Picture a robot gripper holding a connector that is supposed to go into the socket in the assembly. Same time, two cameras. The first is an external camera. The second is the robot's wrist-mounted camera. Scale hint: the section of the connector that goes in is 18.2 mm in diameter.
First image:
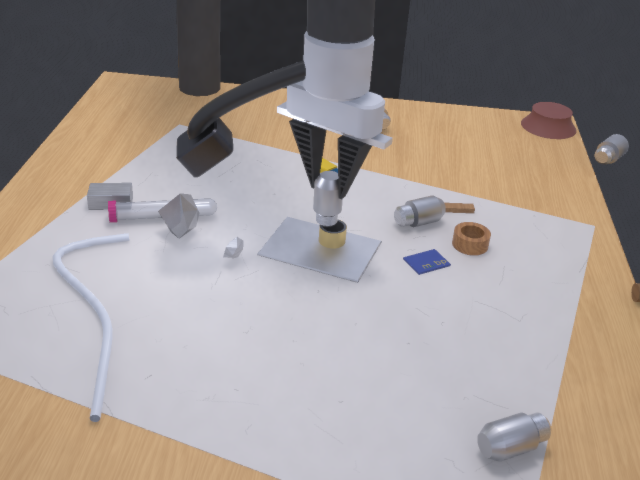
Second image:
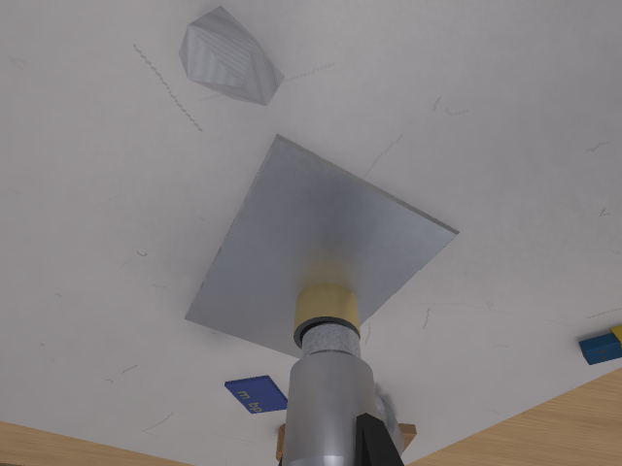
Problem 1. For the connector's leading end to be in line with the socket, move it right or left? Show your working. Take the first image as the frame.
Tip at [326, 222], socket at [333, 226]
Gap along the axis ≈ 2.8 mm
Pushed straight in, it lands at [326, 225]
Its miss has a component of 7.0 px left
Scale that way ≈ 1.19 px/mm
Offset = 7.0 / 1.19 = 5.9 mm
So: Right
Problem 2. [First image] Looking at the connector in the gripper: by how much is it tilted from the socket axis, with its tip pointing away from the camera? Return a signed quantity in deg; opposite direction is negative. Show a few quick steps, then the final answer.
If it were straight, the connector would be seen about 57° from end-on
It's seen about 57° from end-on
Its back end leans 57 - 57 = 0°
So: 0
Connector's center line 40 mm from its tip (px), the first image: [329, 181]
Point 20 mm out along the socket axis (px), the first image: [334, 205]
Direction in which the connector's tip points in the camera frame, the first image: [-0.05, 0.82, 0.56]
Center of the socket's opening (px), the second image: [326, 338]
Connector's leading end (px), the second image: [330, 334]
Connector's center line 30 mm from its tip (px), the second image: [332, 436]
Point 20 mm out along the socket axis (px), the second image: [326, 396]
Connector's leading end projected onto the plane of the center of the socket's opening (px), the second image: [330, 327]
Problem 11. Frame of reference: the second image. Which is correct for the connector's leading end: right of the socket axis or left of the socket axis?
Right
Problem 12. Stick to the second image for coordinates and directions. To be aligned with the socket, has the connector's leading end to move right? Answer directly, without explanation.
No
